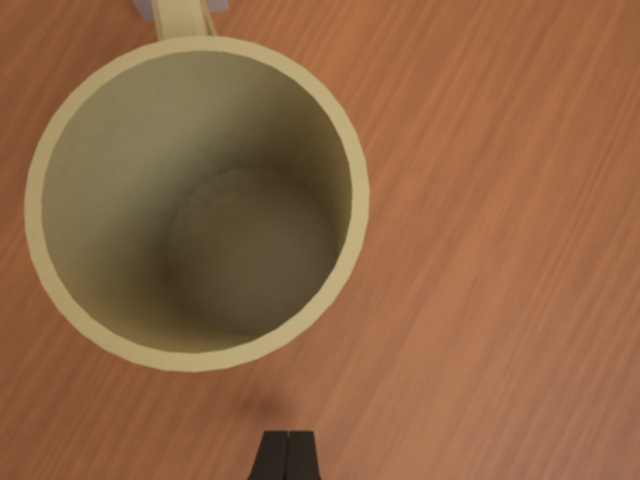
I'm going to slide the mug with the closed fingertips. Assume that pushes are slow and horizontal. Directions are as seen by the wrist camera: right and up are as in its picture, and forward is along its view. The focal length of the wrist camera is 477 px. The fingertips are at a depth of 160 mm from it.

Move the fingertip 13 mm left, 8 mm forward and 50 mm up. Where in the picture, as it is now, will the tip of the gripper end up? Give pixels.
(252, 291)

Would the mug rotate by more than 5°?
No.
